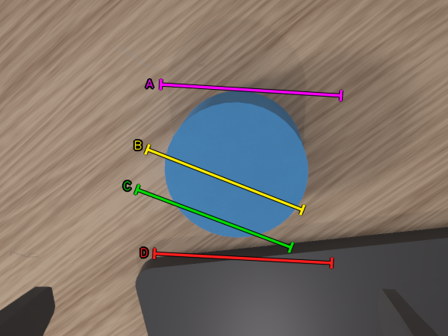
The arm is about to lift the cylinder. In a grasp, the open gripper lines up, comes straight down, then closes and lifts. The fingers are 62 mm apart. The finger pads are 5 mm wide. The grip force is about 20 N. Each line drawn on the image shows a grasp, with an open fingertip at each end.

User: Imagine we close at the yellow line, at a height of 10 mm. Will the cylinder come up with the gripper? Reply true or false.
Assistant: true
